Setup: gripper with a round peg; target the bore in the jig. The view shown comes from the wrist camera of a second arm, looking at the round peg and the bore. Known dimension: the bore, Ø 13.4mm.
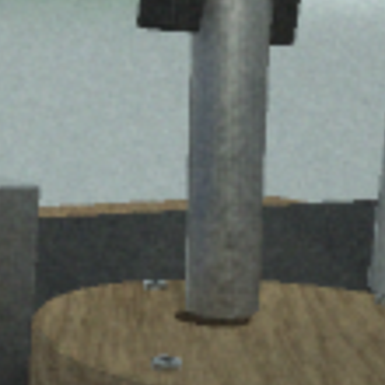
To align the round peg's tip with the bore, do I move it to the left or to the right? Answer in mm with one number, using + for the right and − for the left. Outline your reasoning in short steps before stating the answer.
Leading end at (221, 312), bore at (211, 317)
Gap along the axis ≈ 1.4 mm
Pushed straight in, it lands at (220, 319)
Its miss has a component of 10.1 px to the right
Scale that way ≈ 5.59 px/mm
Offset = 10.1 / 5.59 = 1.8 mm
=> -1.8

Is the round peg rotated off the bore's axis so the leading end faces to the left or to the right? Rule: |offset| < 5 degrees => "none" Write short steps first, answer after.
Leading end at (221, 312)
50 mm back along its center line: (230, 30)
If it were straight, that would be at (247, 30)
The difference has a component of 16.8 px to the left
At about 5.96 px/mm, that's 16.8 / 5.96 = 2.8 mm
Its back end leans asin(2.8 / 50) = 3° that way, so its leading end points to the right
=> none
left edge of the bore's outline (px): (174, 314)
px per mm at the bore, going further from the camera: 1.2
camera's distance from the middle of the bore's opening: 23.3 cm
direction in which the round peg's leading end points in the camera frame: [0.03, 0.96, 0.28]
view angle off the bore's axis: 77 degrees
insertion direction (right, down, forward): [-0.04, 0.97, 0.23]
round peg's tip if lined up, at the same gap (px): (211, 310)
